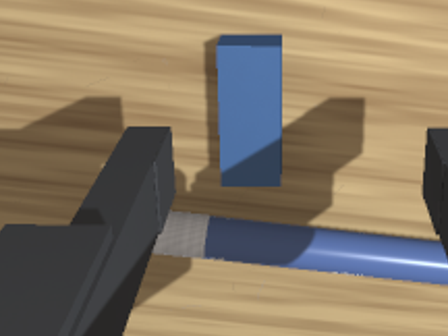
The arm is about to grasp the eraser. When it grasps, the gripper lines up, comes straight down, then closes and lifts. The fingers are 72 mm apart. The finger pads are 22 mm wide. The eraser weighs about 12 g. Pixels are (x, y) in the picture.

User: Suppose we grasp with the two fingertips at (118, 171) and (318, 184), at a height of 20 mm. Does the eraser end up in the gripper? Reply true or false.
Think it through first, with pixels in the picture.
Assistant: Way in: clear.
Between the pads: nothing. They close 8 mm short of it.
Answer: false
